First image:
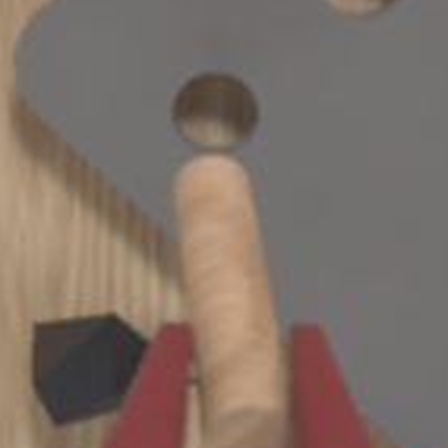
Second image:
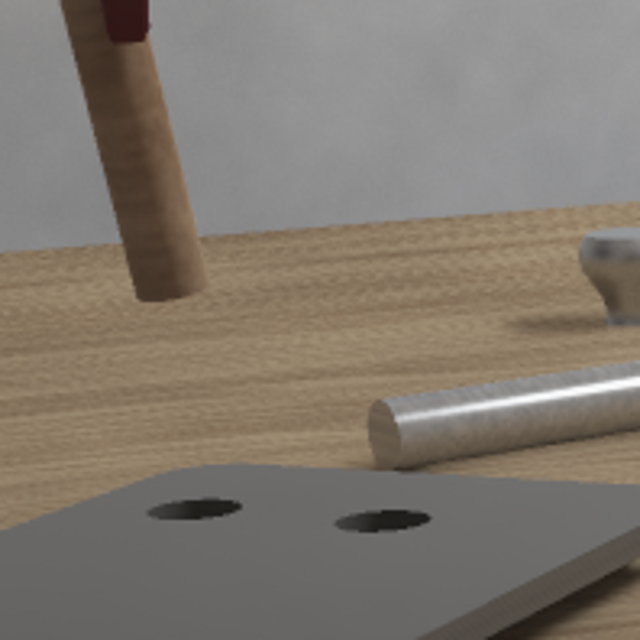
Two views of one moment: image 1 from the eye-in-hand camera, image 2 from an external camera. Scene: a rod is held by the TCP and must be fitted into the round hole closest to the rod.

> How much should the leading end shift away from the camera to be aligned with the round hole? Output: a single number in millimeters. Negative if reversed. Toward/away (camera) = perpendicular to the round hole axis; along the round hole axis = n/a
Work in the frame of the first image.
0
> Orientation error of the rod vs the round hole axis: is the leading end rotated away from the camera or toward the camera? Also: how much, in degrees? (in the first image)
9° toward
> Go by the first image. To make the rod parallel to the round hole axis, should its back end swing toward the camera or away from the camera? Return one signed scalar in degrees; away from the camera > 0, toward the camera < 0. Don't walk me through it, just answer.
-9
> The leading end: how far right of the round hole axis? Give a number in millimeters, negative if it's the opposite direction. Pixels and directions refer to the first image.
0
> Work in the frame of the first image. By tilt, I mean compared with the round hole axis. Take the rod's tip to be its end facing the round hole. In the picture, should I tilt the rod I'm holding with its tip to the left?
No
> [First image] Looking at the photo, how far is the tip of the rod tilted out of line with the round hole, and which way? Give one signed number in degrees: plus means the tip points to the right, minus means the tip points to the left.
-7°
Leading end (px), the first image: (211, 189)
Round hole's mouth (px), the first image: (215, 114)
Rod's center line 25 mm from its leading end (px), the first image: (228, 300)
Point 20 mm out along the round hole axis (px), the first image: (211, 162)
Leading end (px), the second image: (173, 289)
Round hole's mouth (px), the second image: (194, 509)
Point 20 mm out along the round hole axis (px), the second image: (179, 363)
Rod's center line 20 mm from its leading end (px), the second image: (136, 143)
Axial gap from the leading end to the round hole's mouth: 30 mm
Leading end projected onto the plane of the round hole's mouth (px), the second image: (195, 509)
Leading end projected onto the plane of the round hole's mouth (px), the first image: (216, 113)
